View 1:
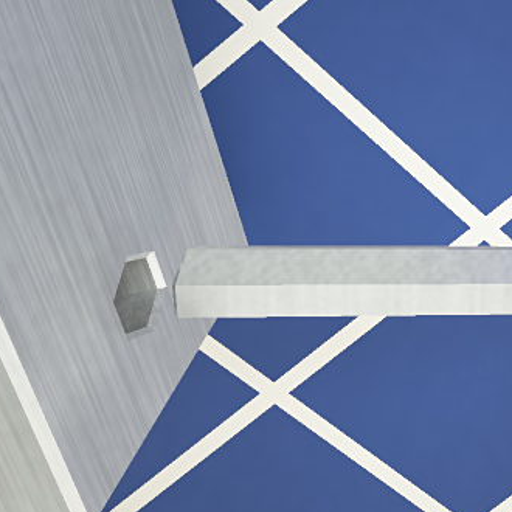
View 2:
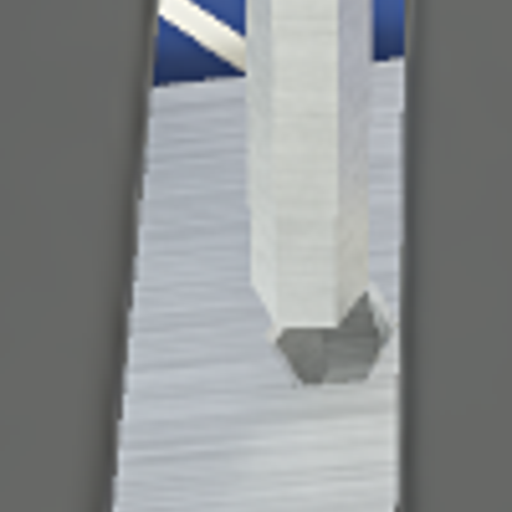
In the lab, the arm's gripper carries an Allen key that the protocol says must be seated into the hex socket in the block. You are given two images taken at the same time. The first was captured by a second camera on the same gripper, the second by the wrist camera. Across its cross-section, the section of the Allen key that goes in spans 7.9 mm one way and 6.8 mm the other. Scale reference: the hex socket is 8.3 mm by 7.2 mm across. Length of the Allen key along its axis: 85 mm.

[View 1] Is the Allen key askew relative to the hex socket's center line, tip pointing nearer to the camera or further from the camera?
Nearer
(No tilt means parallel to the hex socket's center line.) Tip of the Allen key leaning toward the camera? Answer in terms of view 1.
Yes
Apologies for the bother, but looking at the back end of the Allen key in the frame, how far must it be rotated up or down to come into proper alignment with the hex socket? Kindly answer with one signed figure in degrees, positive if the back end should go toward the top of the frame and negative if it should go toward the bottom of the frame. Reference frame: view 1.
+9°
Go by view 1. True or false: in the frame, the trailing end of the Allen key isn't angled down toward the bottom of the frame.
False
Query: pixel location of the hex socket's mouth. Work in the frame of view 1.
(141, 294)
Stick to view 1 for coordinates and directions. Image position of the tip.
(185, 280)
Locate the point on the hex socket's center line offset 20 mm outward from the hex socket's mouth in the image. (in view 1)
(335, 263)
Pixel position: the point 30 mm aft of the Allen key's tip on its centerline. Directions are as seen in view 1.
(475, 279)
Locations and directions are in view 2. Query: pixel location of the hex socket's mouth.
(332, 330)
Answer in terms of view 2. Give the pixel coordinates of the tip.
(309, 288)
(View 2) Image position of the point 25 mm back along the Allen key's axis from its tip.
(308, 42)
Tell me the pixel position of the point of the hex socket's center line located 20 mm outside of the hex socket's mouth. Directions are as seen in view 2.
(271, 148)
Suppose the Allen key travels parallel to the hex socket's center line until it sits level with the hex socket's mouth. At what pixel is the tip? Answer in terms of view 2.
(322, 328)
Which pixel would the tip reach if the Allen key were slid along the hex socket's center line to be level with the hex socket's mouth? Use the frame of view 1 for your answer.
(140, 287)
